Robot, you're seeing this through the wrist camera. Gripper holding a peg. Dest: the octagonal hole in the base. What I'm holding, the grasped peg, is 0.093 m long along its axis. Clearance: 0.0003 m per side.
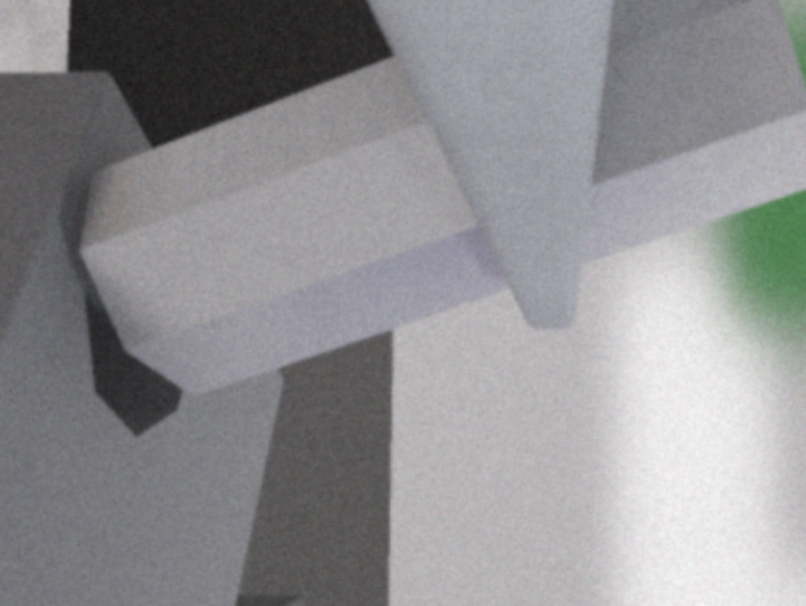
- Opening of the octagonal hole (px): x=147, y=317
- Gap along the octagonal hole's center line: 7 mm

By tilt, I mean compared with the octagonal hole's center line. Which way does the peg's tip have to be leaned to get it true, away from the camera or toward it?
Toward

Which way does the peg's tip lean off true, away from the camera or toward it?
Away
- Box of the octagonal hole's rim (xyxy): [85, 203, 196, 432]

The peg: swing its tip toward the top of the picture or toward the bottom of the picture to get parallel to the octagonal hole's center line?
Up
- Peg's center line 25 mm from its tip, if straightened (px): x=341, y=278
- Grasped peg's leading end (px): x=170, y=278
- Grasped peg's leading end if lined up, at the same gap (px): x=194, y=317

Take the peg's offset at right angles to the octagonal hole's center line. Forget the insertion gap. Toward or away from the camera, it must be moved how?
Away from the camera

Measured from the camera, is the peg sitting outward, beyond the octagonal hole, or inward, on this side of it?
Inward
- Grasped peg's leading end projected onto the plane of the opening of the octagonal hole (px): x=121, y=278
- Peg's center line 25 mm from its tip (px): x=323, y=223
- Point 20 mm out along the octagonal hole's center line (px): x=276, y=317
